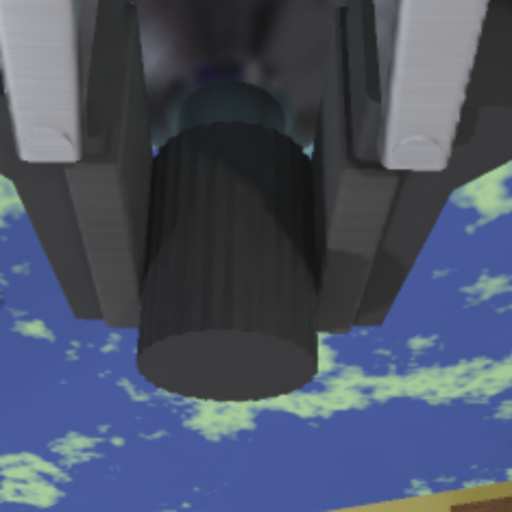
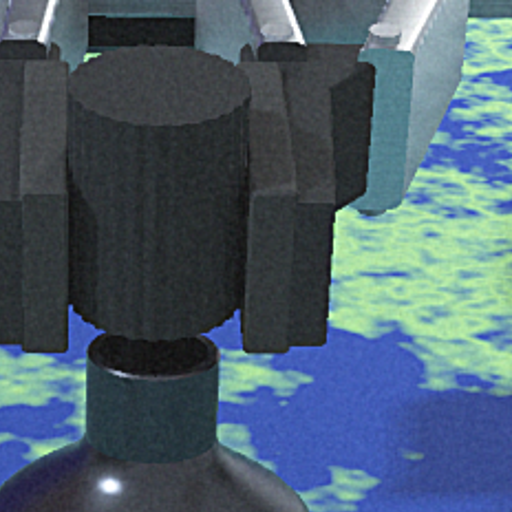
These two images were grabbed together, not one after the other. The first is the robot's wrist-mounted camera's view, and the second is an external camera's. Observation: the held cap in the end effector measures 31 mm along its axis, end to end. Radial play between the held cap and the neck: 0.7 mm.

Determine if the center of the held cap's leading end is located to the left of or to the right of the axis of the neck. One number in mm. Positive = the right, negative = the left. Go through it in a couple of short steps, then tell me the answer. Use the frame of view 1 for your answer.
Leading end at (231, 174), neck at (230, 180)
Gap along the axis ≈ 5.0 mm
Pushed straight on, it lands at (232, 149)
Its miss has a component of 1.7 px to the right
Scale that way ≈ 6.65 px/mm
Offset = 1.7 / 6.65 = 0.3 mm
Answer: 0.3
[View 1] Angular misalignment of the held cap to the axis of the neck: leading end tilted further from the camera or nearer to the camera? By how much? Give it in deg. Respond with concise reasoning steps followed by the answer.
If it were straight, the held cap would be seen about 46° from end-on
It's seen about 53° from end-on
Its rear end leans 53 - 46 = 7° further from the camera, so its leading end points nearer to the camera
Answer: nearer, 7 degrees
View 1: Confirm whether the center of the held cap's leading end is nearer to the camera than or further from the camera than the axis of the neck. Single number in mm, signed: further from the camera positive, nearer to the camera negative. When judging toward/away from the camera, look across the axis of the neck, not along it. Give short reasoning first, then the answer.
View 1: leading end at (231, 174), neck at (230, 180)
View 2: leading end at (154, 295), neck at (153, 349)
Let g be the gap along the axis, d the offset away from view 1's camera, and s the offset to the right in view 1
s ≈ 0.3 mm
In view 1 it looks -0.9 mm out along the axis: 0.72 g + 0.69 d = -0.9
In view 2 it looks 7.2 mm out along the axis: 0.91 g - 0.41 d + 0.02 s = 7.2
Solving: g = 5.0 mm, d = -6.5 mm
Answer: -6.5
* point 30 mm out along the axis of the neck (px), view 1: (228, 343)
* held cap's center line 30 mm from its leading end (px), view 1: (227, 364)
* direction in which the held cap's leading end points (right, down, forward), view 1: [0.03, -0.90, 0.44]
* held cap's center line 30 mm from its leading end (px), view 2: (159, 89)
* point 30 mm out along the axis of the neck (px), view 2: (160, 132)
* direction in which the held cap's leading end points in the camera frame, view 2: [-0.02, 0.81, 0.59]
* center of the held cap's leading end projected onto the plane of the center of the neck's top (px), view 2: (153, 330)
